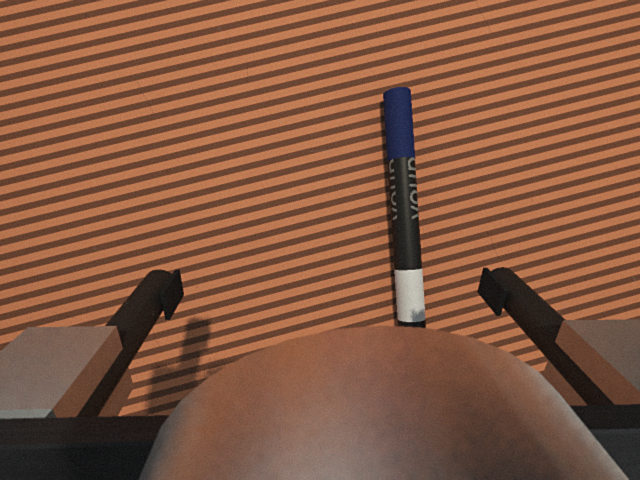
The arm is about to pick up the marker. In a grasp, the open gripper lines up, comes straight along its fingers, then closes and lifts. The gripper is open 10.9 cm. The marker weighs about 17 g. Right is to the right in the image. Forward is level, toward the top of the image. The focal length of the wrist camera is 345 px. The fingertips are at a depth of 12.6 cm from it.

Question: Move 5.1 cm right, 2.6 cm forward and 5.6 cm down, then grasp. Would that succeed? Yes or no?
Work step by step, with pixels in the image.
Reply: Open fingertips: [317, 219] and [518, 219]
Their height above the table: 2.8 cm
Way in: clear.
Between the pads: nothing. They close 1.0 cm short of it.
Answer: No
